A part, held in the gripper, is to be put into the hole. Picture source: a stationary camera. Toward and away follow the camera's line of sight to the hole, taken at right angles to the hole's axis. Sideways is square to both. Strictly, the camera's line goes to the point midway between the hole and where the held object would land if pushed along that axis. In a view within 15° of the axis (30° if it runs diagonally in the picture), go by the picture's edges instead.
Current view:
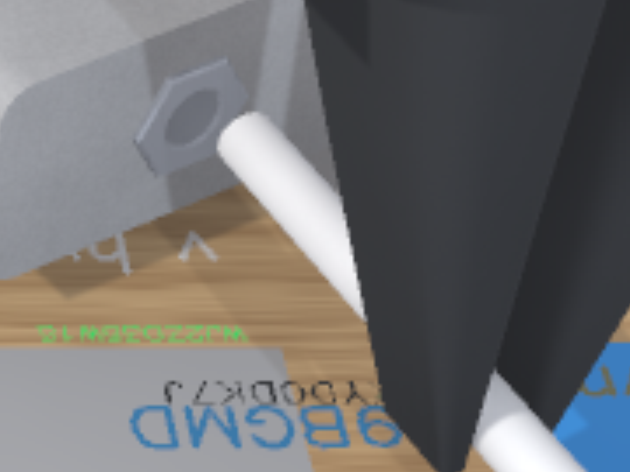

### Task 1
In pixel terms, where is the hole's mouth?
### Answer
(194, 119)

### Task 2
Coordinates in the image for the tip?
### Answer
(244, 137)

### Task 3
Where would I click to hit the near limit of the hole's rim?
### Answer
(179, 107)

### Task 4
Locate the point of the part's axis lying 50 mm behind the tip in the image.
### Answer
(476, 400)

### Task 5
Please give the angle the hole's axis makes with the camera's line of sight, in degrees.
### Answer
56 deg

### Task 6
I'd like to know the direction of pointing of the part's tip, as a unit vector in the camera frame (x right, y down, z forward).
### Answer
[-0.39, -0.53, 0.75]

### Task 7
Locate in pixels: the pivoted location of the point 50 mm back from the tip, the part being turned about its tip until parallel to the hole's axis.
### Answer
(527, 381)

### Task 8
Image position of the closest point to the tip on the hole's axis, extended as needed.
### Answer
(226, 147)

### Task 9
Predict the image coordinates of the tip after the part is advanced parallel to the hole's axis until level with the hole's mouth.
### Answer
(212, 110)

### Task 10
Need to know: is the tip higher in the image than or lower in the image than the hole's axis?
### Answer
Higher

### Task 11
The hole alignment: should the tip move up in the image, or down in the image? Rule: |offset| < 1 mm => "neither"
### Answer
Down

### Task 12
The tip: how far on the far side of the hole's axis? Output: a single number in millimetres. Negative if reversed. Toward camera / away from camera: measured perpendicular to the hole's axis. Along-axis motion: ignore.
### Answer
+1.6

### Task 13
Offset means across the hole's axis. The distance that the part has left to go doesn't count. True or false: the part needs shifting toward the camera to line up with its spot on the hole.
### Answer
True

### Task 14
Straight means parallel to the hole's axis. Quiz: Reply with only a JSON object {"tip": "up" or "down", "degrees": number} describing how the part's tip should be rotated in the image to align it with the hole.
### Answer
{"tip": "down", "degrees": 6}

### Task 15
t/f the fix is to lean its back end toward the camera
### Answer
false

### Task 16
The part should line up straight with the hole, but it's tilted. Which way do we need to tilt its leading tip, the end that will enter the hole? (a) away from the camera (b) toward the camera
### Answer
b

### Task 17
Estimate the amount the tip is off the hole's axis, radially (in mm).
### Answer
2.8 mm
